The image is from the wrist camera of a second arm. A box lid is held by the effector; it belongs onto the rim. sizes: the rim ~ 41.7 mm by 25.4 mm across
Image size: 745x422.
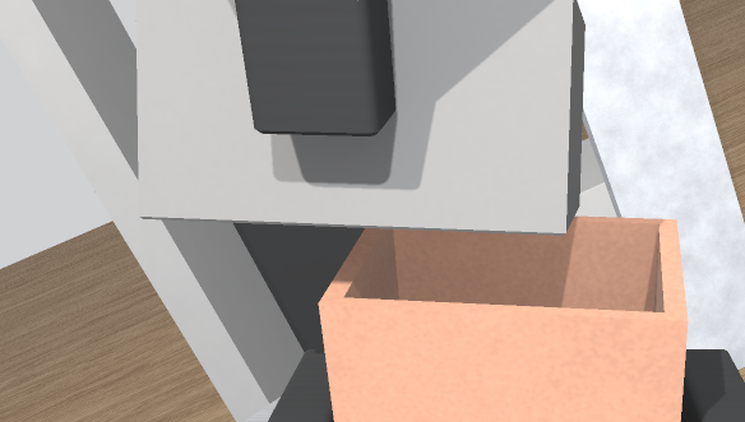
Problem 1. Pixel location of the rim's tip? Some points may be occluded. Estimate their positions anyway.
(512, 257)
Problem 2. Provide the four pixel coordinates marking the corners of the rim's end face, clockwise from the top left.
(377, 209), (676, 219), (688, 321), (318, 303)
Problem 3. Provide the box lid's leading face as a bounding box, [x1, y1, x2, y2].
[138, 196, 579, 236]
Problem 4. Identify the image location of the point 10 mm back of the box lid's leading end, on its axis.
(385, 131)
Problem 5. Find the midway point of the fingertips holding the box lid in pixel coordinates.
(379, 67)
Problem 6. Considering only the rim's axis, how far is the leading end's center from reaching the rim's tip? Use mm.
6 mm
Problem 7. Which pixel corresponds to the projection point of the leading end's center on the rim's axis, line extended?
(511, 211)
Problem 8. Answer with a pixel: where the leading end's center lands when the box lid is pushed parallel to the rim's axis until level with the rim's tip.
(388, 259)
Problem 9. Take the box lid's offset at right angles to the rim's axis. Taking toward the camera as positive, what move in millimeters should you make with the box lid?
2 mm
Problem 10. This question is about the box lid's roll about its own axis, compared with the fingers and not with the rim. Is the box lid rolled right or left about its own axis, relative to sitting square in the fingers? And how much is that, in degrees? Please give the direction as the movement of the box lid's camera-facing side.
0.0°
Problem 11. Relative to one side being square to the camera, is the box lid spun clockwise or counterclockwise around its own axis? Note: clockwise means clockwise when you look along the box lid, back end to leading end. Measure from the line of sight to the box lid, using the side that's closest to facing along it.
Clockwise
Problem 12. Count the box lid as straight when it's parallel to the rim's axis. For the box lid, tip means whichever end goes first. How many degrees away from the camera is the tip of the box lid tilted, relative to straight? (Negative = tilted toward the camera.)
-19.1°
